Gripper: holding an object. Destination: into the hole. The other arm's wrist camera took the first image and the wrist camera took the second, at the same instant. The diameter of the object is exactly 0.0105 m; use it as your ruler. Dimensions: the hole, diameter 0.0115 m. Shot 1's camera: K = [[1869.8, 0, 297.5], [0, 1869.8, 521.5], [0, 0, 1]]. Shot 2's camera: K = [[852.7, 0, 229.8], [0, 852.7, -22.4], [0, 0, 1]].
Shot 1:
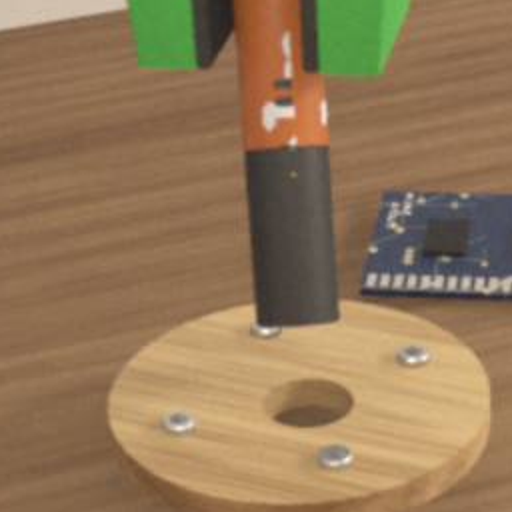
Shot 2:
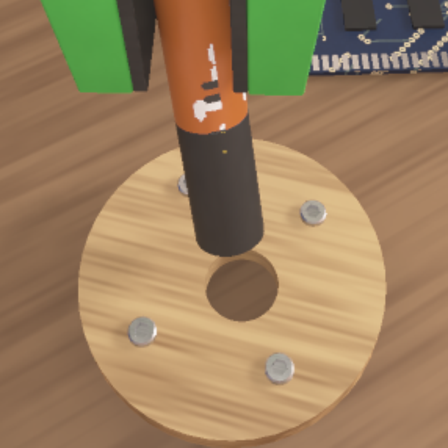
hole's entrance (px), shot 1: [308, 402]
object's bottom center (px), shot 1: [298, 325]
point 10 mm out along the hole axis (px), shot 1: [304, 333]
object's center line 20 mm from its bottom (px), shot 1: [287, 162]
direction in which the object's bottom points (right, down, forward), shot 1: [0.07, 0.98, 0.17]
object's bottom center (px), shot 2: [230, 234]
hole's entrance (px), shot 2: [241, 284]
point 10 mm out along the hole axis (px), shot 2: [240, 257]
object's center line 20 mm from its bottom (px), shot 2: [212, 122]
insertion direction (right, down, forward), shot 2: [0.02, 0.66, 0.75]
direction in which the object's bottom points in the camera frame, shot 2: [0.13, 0.91, 0.39]
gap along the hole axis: 9 mm
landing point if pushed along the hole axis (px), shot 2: [231, 258]
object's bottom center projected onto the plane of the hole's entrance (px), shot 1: [301, 384]
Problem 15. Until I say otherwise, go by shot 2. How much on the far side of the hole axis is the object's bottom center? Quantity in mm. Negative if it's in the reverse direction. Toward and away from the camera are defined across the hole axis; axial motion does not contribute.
4
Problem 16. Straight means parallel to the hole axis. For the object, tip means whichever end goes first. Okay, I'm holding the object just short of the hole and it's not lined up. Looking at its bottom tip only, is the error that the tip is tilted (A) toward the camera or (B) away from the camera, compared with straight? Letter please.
A
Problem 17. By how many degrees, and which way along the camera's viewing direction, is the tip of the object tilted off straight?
26° toward the camera
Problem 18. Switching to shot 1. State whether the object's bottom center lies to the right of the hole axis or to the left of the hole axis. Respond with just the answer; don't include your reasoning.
left
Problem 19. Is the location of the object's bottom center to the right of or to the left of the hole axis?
left
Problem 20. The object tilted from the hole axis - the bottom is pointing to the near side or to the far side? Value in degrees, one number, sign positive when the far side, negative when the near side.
-26
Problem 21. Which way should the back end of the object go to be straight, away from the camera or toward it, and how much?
Toward the camera, 26 degrees.
